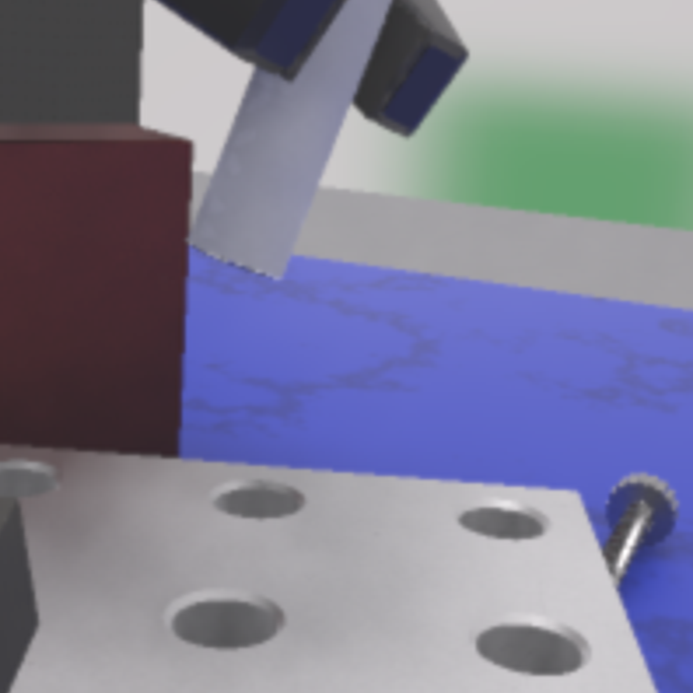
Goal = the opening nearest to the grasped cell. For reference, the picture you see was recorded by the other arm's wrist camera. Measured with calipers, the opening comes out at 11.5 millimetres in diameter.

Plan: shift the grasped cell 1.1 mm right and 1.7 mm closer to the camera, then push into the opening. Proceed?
Not yet. Swing the grasped cell's top 18.1 deg left and 7.3 deg closer to the camera, pivoting on its bottom. Then make that move, and push it straight in.
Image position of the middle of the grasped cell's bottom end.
[233, 261]
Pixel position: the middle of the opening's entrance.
[224, 617]
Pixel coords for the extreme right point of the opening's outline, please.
[277, 619]
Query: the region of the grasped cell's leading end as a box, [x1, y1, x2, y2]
[187, 243, 279, 280]
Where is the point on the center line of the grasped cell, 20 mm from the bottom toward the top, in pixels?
[304, 80]
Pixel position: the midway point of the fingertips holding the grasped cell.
[361, 56]
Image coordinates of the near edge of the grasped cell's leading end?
[235, 266]
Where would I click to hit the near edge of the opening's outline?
[223, 644]
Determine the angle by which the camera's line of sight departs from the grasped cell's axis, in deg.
85.5 deg
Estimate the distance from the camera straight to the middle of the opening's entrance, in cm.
13.8 cm
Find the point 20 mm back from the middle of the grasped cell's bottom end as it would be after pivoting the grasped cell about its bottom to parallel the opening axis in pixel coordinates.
[244, 65]
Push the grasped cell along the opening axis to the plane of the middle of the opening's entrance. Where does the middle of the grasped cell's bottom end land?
[214, 609]
